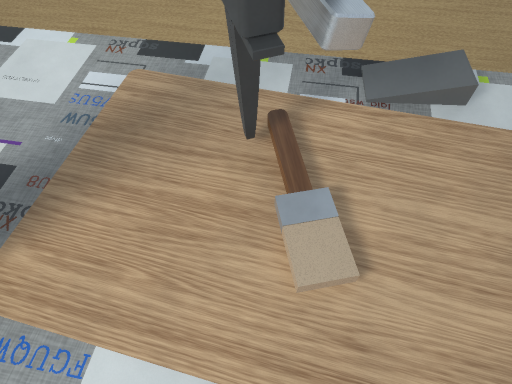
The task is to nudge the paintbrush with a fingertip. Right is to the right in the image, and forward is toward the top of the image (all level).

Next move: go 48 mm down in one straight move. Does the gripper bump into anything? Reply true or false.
true
